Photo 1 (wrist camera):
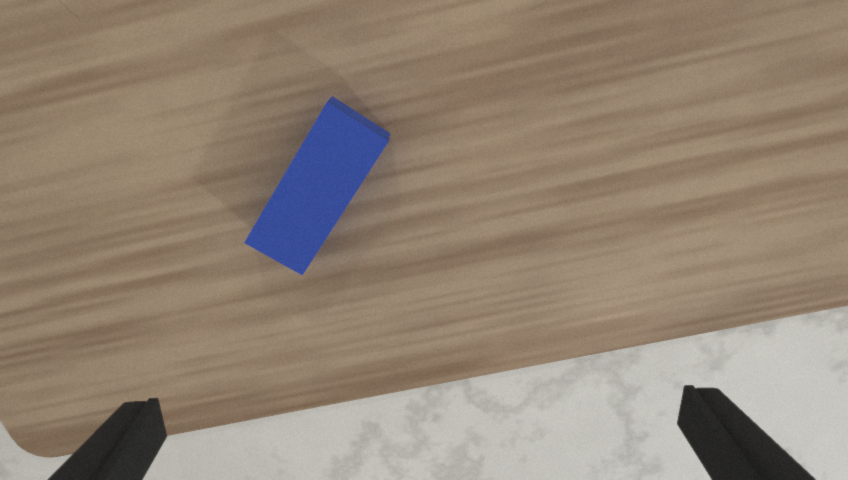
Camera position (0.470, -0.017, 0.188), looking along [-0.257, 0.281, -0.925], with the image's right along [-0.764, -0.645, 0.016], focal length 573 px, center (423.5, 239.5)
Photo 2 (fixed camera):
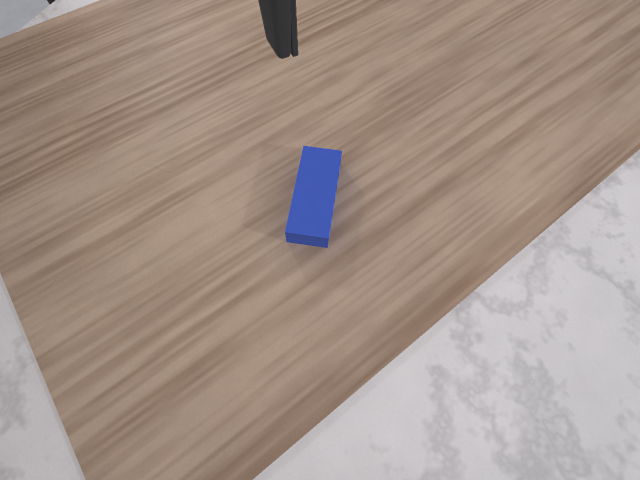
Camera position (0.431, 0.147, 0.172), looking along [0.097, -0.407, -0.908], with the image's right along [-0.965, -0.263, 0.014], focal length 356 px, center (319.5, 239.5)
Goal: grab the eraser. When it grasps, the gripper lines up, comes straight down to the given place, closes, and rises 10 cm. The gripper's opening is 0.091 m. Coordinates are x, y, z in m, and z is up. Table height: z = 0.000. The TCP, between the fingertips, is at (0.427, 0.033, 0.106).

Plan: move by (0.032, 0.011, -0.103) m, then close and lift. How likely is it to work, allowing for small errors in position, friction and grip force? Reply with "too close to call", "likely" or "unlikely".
likely
